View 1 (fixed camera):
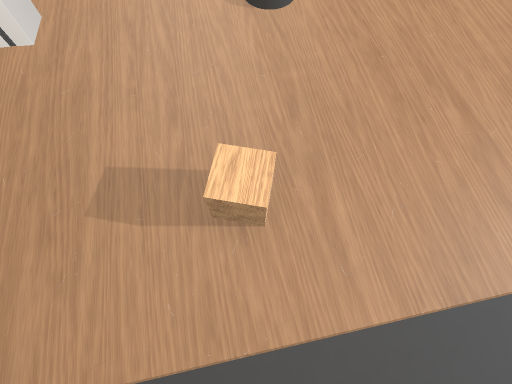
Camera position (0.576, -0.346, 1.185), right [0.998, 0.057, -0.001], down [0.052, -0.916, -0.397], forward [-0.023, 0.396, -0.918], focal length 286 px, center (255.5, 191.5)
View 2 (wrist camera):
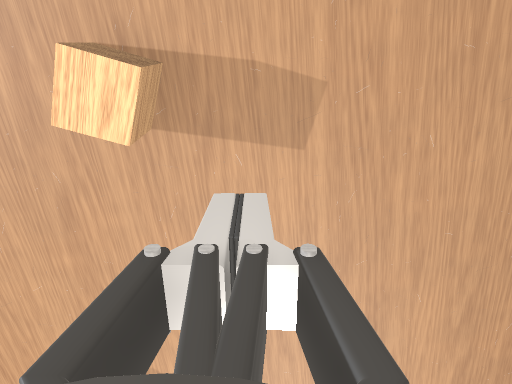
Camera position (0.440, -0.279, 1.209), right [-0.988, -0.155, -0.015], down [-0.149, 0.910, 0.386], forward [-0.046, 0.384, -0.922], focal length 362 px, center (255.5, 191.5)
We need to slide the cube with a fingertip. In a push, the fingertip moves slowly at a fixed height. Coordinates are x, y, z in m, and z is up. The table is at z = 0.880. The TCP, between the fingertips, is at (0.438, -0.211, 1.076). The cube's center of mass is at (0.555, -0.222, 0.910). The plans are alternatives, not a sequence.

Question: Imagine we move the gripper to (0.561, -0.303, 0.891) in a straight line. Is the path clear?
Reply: Yes.

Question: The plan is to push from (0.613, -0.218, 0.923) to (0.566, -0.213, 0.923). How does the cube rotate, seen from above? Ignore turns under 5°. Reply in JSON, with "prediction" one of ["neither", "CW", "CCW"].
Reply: {"prediction": "CCW"}

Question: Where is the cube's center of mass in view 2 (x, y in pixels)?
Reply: (110, 91)

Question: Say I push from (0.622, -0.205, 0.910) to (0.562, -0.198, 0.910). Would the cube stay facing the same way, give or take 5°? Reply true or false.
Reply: false

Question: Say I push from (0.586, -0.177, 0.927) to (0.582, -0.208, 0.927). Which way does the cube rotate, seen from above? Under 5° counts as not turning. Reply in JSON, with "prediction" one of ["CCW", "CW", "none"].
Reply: {"prediction": "CW"}

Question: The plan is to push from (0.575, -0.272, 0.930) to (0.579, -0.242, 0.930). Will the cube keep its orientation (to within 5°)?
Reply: No.

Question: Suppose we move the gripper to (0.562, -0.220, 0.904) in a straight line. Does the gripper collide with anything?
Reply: Yes
